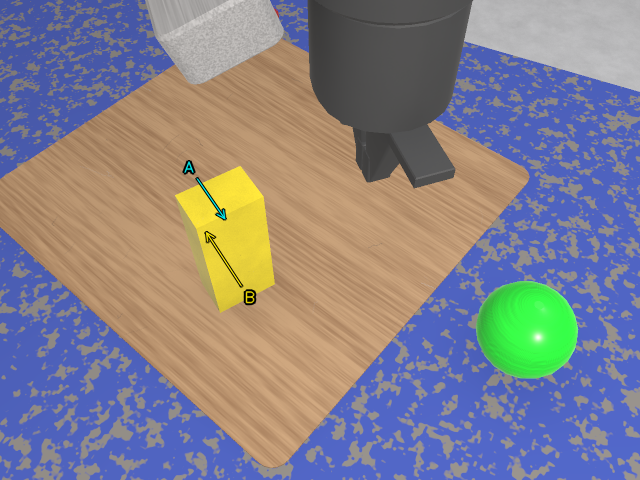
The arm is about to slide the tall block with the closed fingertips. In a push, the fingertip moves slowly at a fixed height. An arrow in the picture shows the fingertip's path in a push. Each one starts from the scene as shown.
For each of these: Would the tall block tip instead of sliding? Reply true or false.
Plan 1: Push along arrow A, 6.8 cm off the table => true
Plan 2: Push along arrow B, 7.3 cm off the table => true
